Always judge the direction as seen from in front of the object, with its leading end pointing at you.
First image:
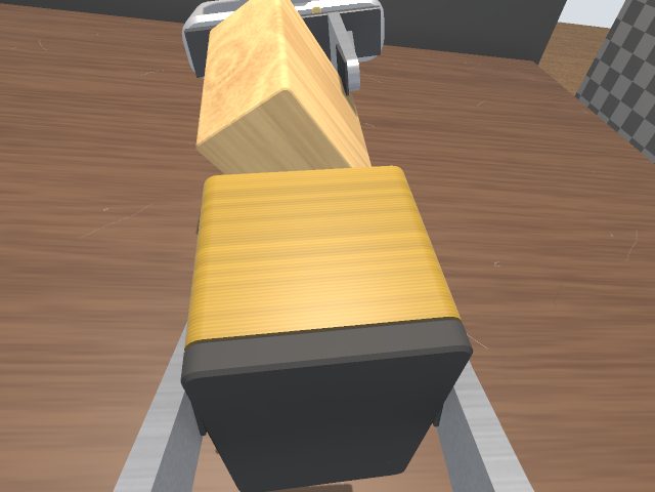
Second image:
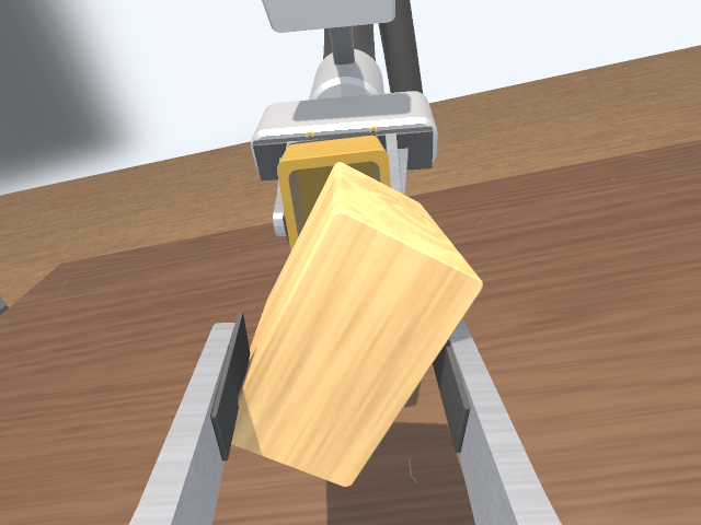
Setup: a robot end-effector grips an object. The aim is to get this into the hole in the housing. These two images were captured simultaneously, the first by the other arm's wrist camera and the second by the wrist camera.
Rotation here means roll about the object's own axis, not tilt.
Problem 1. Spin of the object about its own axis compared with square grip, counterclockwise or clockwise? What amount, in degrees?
Counterclockwise, 28°
